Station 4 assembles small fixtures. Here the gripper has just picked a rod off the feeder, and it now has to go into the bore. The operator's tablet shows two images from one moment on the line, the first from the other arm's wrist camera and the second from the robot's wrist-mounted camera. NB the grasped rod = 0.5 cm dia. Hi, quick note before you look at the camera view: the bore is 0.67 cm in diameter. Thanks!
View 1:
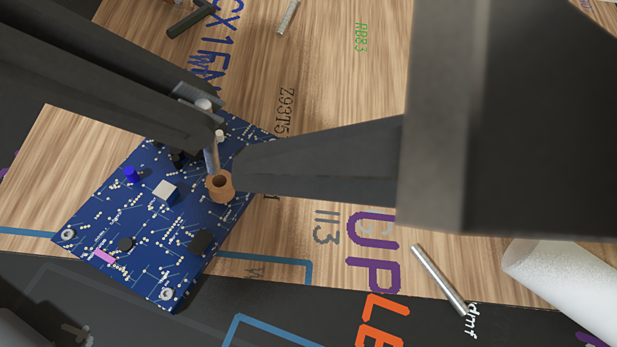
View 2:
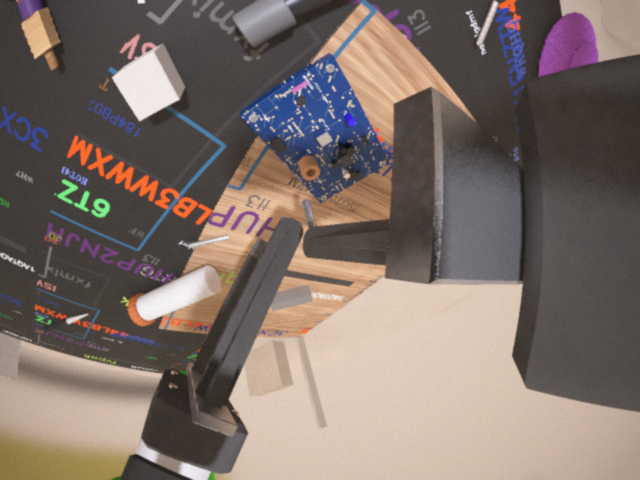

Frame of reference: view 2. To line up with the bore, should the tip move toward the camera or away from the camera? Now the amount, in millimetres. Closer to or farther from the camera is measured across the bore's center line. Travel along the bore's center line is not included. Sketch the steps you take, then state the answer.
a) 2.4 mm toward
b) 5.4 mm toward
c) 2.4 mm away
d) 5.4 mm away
View 2: tip at (305, 202), bore at (311, 173)
View 1: tip at (214, 170), bore at (219, 180)
Let g be the gap along the axis, d the offset away from view 2's camera, and s the offset to the right in view 2
s ≈ -9.3 mm
In view 2 it looks 14.5 mm out along the axis: 0.65 g + 0.76 d + 0.03 s = 14.5
In view 1 it looks -0.8 mm across the axis (right is positive): 0.9 d - 0.44 s = -0.8
Solving: g = 29.1 mm, d = -5.4 mm
Answer: d
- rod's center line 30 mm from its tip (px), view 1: (205, 120)
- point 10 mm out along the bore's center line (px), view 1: (216, 170)
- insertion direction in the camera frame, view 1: [-0.09, 0.48, 0.87]
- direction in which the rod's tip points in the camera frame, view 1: [-0.13, 0.50, 0.85]
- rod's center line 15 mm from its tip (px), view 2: (311, 222)
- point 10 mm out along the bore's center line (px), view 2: (314, 182)
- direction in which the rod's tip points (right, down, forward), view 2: [-0.26, -0.80, 0.55]
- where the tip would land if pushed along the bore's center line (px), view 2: (295, 171)
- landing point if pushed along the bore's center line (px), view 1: (222, 201)
